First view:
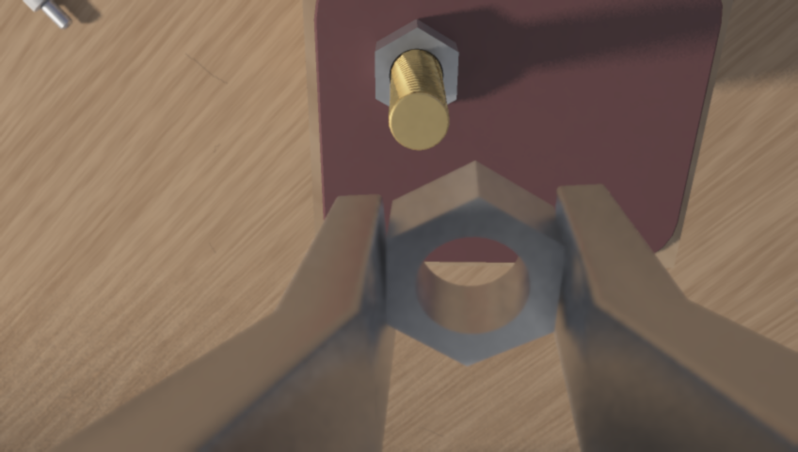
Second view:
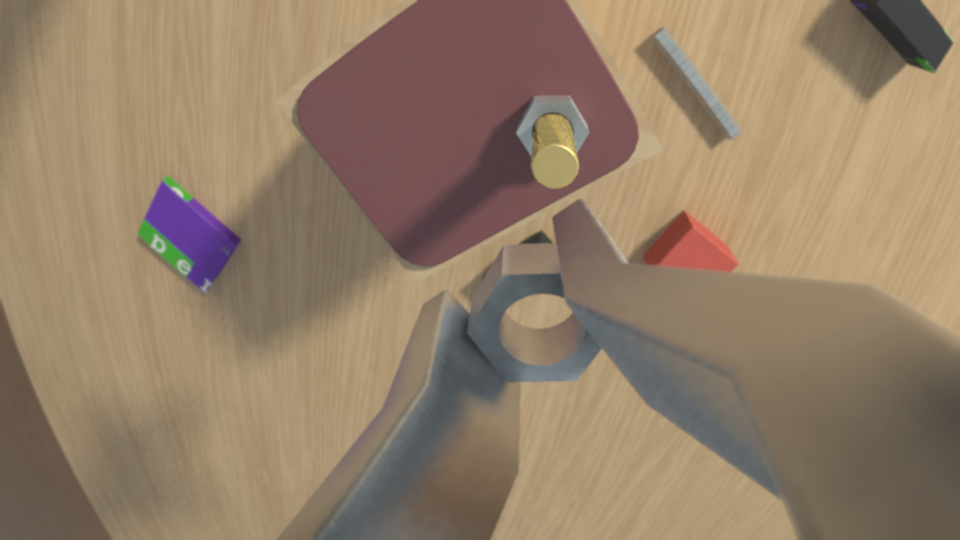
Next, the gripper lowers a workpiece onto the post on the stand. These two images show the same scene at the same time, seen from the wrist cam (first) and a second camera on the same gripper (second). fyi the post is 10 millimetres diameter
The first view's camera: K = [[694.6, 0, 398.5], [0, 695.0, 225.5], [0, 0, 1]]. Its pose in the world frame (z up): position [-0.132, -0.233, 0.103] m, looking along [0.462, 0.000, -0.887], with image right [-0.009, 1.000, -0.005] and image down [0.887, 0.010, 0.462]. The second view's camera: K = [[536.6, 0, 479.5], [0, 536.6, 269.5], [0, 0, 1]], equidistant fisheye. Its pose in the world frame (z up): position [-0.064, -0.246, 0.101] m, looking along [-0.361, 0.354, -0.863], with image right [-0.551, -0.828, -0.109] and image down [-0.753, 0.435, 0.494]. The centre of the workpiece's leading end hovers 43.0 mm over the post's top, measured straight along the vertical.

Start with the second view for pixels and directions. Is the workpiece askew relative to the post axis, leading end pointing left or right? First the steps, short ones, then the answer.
Leading end at (539,296)
10 mm back along its center line: (542,338)
If it were straight, that would be at (538,340)
The difference has a component of 4.0 px right
At about 8.29 px/mm, that's 4.0 / 8.29 = 0.5 mm
Its tail end leans asin(0.5 / 10) = 3° that way, so its leading end points left
So: left
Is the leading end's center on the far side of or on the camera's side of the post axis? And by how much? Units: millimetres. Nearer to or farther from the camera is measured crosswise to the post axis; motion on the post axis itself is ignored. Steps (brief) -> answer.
The second view: leading end at (539,296), post at (555,167)
The first view: leading end at (469,242), post at (419,122)
Let g be the gap along the axis, d the offset away from the second view's camera, and s the offset to the right in the second view
s ≈ -2.8 mm
In the second view it looks 17.3 mm out along the axis: 0.32 g + 0.95 d + 0.04 s = 17.3
In the first view it looks 12.6 mm out along the axis: 0.33 g - 0.78 d - 0.53 s = 12.6
Solving: g = 42.9 mm, d = 3.9 mm
So: far side, 3.9 mm
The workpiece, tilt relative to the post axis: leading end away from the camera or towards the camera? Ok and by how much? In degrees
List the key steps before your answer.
Leading end at (539,296)
10 mm back along its center line: (542,338)
If it were straight, that would be at (538,340)
The difference has a component of 2.2 px towards the camera
At about 6.62 px/mm, that's 2.2 / 6.62 = 0.3 mm
Its tail end leans asin(0.3 / 10) = 2° that way, so its leading end points away from the camera
So: away, 2 degrees
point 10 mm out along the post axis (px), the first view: (420,145)
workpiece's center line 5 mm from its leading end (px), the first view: (471,267)
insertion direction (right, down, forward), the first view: [0.00, -0.46, 0.89]
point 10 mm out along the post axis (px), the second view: (556,184)
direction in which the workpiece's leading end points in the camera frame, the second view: [0.06, -0.46, 0.88]
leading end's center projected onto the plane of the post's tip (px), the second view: (542,184)
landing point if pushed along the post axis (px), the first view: (446,111)
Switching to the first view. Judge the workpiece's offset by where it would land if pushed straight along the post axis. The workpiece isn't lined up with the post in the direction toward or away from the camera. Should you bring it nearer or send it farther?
Farther
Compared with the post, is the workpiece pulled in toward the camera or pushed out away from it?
Pulled in
